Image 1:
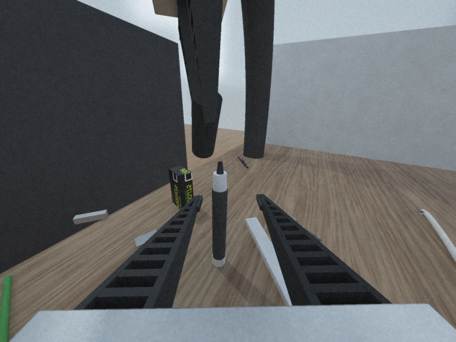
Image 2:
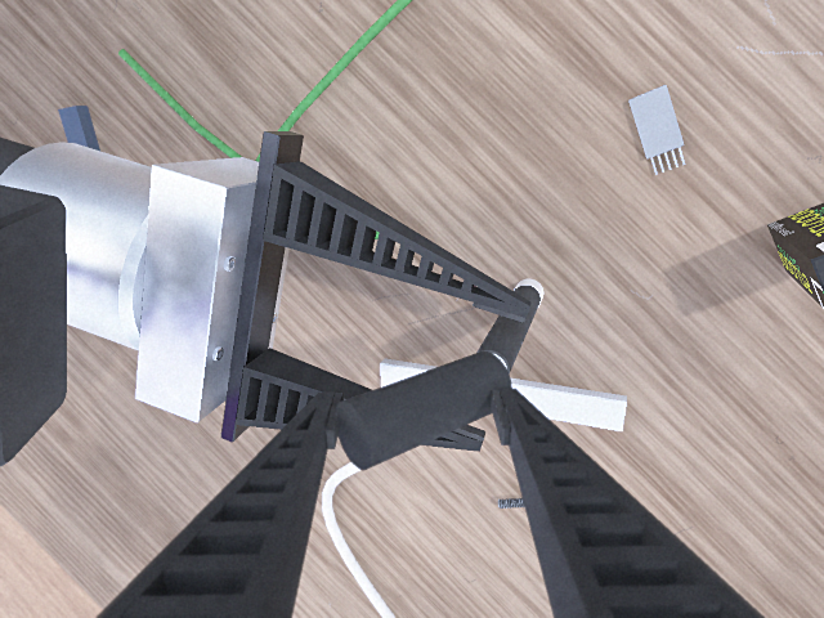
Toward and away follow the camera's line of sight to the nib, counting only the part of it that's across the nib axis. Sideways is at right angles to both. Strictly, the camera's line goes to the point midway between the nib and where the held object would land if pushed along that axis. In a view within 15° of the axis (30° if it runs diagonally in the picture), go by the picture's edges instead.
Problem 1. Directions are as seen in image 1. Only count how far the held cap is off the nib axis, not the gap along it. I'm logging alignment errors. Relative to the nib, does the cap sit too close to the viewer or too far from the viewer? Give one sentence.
It sits too far from the viewer.

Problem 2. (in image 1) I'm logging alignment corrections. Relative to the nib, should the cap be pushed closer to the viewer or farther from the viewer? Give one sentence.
It should be pushed closer to the viewer.

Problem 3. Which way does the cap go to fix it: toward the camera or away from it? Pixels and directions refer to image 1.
Toward the camera, 5 mm.

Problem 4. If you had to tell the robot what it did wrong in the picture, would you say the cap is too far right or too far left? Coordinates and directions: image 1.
I'd say it's too far left.

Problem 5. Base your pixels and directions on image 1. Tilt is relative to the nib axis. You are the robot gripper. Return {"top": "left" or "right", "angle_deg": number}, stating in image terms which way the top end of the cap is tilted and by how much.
{"top": "right", "angle_deg": 6}

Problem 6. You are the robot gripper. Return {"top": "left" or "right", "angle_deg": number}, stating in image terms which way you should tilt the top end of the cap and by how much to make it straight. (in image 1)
{"top": "left", "angle_deg": 6}

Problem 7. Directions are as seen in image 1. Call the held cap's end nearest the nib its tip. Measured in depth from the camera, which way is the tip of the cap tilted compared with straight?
Away from the camera
